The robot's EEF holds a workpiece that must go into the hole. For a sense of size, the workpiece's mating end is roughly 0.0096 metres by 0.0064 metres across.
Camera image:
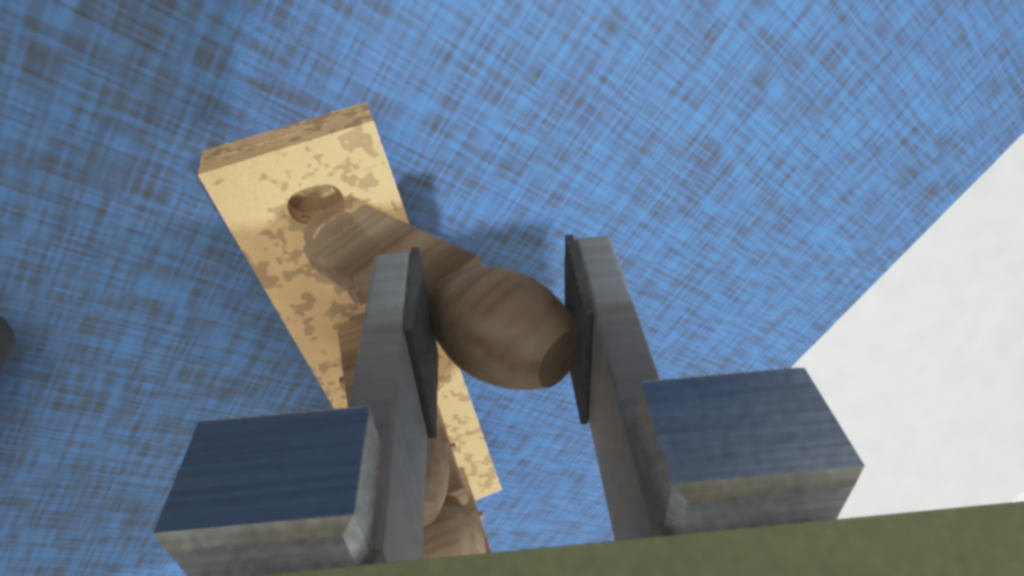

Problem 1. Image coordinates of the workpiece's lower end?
[325, 227]
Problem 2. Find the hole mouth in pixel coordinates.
[316, 204]
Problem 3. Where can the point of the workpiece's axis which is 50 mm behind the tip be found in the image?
[516, 334]
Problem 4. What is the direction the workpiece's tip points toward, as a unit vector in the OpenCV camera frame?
[-0.72, -0.36, 0.60]
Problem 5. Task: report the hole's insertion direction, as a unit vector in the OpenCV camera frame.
[-0.31, -0.57, 0.76]
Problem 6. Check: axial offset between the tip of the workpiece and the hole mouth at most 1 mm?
no
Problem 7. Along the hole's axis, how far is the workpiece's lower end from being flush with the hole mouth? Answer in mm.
8.0 mm
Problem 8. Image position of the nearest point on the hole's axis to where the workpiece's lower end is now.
[319, 224]
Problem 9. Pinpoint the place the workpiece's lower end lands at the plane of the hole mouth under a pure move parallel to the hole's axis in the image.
[322, 208]
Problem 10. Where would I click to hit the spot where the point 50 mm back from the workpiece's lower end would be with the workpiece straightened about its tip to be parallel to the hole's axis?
[355, 423]
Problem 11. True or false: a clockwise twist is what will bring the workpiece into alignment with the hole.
True
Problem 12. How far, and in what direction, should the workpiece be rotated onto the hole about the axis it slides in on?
2.4 degrees clockwise
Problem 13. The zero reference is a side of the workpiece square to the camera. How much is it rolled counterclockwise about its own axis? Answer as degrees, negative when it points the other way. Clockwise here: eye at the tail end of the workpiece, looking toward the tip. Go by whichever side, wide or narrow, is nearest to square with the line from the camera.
-29.5
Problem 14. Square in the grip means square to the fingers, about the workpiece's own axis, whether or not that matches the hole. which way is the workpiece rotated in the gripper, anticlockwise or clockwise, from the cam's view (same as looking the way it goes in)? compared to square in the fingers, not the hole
anticlockwise
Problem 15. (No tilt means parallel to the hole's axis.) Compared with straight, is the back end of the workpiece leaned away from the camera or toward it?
Toward the camera
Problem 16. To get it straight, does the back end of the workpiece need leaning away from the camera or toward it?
Away from the camera
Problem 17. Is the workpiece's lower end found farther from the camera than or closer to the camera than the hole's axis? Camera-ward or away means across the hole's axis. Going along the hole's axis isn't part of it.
farther
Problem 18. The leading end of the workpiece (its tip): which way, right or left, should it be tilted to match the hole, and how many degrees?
Right, 27.3°
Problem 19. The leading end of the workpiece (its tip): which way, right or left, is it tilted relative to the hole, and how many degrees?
Left, 27.3°
